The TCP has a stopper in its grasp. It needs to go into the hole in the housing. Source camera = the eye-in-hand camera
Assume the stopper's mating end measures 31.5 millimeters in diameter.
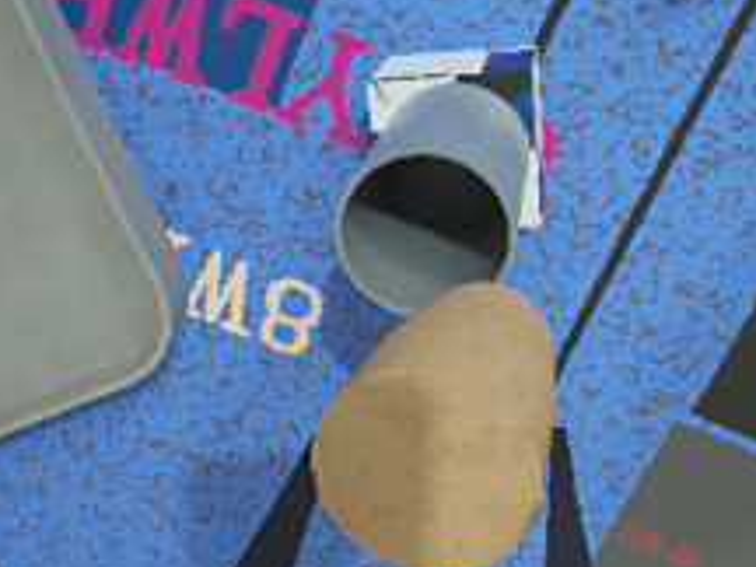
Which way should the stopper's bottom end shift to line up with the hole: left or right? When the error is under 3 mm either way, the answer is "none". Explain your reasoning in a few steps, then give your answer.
Leading end at (484, 348), hole at (424, 235)
Gap along the axis ≈ 18.7 mm
Pushed straight in, it lands at (492, 303)
Its miss has a component of 82.9 px right
Scale that way ≈ 5.26 px/mm
Offset = 82.9 / 5.26 = 15.8 mm
Answer: left

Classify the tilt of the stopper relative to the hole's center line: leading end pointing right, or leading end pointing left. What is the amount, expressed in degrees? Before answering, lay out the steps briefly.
Leading end at (484, 348)
30 mm back along its center line: (448, 424)
If it were straight, that would be at (468, 439)
The difference has a component of 23.0 px left
At about 6.54 px/mm, that's 23.0 / 6.54 = 3.5 mm
Its back end leans asin(3.5 / 30) = 7° that way, so its leading end points right
Answer: right, 7°

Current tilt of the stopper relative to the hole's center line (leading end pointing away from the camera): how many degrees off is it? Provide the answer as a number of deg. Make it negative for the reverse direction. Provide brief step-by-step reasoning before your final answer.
If it were straight, the stopper would be seen about 28° from end-on
It's seen about 25° from end-on
Its back end leans 28 - 25 = 3° towards the camera, so its leading end points away from the camera
Answer: 3

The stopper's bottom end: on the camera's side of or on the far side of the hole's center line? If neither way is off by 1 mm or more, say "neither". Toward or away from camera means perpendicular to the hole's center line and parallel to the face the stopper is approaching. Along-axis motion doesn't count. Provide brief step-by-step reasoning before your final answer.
Leading end at (484, 348), hole at (424, 235)
Gap along the axis ≈ 18.7 mm
Pushed straight in, it lands at (492, 303)
Its miss has a component of 48.4 px away from the camera
Scale that way ≈ 4.8 px/mm
Offset = 48.4 / 4.8 = 10.1 mm
Answer: far side

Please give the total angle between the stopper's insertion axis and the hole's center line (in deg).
7°
